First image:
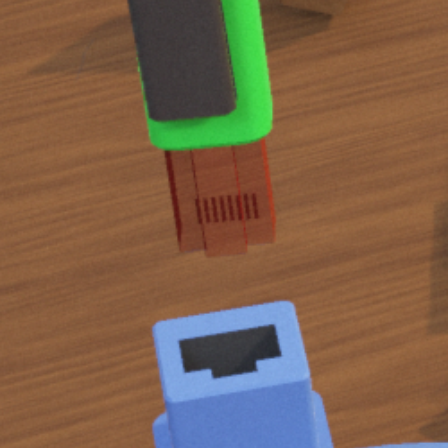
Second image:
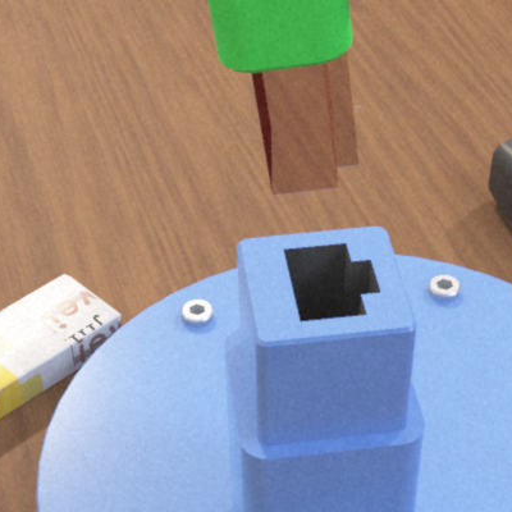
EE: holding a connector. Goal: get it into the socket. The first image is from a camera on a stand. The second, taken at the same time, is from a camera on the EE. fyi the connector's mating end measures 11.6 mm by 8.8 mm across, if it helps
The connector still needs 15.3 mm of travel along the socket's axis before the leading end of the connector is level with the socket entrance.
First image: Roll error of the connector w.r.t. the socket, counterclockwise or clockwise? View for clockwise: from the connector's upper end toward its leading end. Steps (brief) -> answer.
Across its leading end, its midline runs from (181, 241) to (275, 231)
Matched to the socket, that would run from (181, 244) to (275, 229)
So it's rolled about 8° clockwise
Answer: Clockwise
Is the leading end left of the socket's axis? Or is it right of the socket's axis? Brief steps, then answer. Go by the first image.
Leading end at (228, 236), socket at (229, 348)
Gap along the axis ≈ 15.3 mm
Pushed straight in, it lands at (242, 336)
Its miss has a component of 14.3 px right
Scale that way ≈ 8.05 px/mm
Offset = 14.3 / 8.05 = 1.8 mm
Answer: Right
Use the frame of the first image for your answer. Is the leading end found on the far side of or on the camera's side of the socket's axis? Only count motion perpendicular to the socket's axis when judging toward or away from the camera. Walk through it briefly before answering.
The first image: leading end at (228, 236), socket at (229, 348)
The second image: leading end at (303, 158), socket at (323, 281)
Let g be the gap along the axis, d the offset away from the first image's camera, and s the offset to the right in the first image
s ≈ 1.8 mm
In the first image it looks 13.7 mm out along the axis: 0.81 g + 0.59 d = 13.7
In the second image it looks -2.4 mm across the axis (right is positive): -0.99 d - 0.15 s = -2.4
Solving: g = 15.3 mm, d = 2.2 mm
Answer: Far side
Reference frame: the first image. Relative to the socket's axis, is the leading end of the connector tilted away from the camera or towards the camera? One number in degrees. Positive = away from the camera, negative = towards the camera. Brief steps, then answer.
Leading end at (228, 236)
10 mm back along its center line: (217, 164)
If it were straight, that would be at (218, 169)
The difference has a component of 5.7 px away from the camera
At about 4.42 px/mm, that's 5.7 / 4.42 = 1.3 mm
Its upper end leans asin(1.3 / 10) = 7° that way, so its leading end points towards the camera
Answer: -7
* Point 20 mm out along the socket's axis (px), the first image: (210, 216)
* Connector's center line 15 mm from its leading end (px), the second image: (285, 29)
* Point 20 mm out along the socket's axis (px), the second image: (328, 128)
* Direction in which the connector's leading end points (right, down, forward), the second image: [0.14, 0.69, 0.71]
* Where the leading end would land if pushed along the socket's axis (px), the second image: (302, 272)
